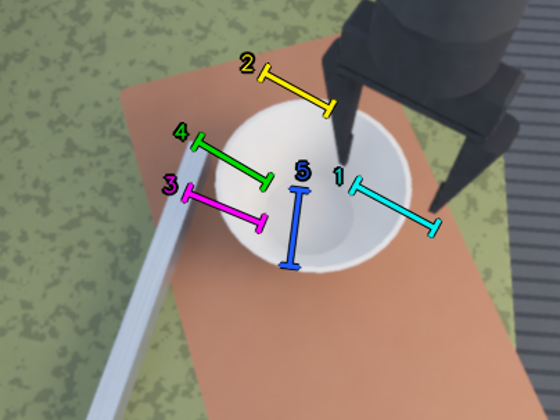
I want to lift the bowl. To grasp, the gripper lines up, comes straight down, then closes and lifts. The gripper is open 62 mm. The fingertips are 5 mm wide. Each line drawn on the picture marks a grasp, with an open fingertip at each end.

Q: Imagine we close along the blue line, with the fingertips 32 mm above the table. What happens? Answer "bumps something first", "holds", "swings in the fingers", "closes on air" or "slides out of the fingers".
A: bumps something first
